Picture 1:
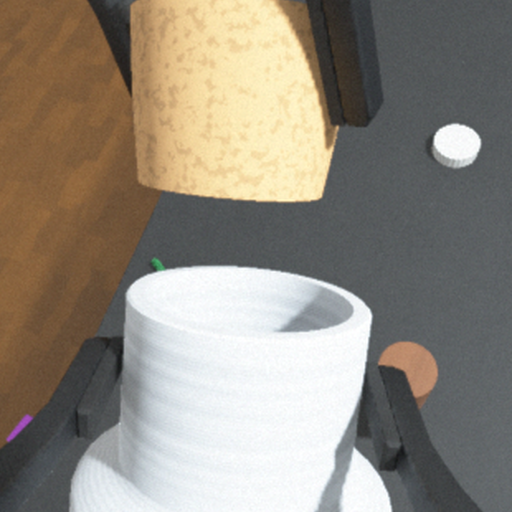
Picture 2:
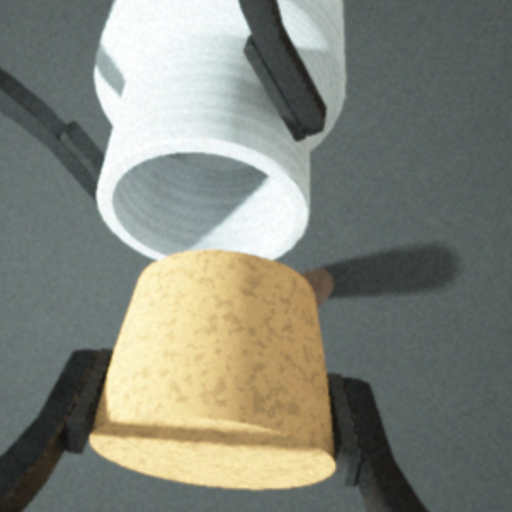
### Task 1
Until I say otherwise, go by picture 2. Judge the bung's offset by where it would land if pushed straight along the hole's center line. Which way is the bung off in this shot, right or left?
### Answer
It's off to the right.
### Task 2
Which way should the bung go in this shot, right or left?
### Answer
It should go left.
